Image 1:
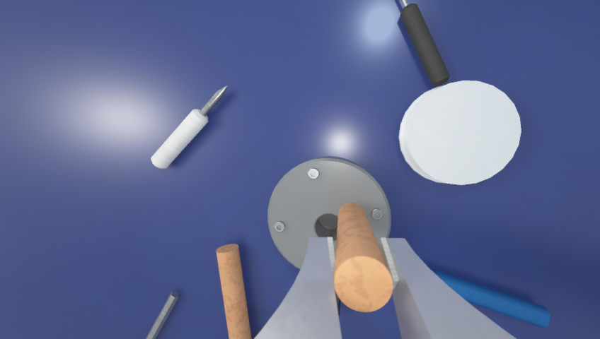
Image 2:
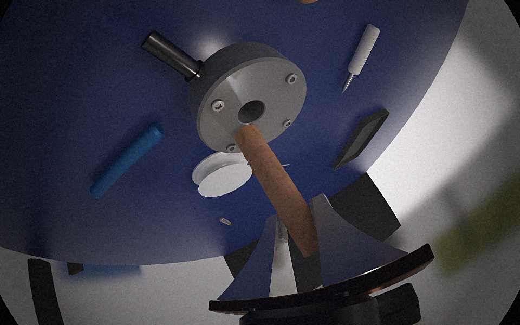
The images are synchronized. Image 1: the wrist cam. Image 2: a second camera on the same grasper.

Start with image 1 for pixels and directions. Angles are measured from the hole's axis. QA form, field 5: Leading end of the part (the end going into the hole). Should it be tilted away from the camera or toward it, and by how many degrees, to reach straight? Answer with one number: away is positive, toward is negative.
-2.6°

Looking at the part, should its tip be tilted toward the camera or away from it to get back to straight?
toward

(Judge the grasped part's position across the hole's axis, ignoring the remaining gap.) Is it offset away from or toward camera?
Toward

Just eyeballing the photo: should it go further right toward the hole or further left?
It should go further left.
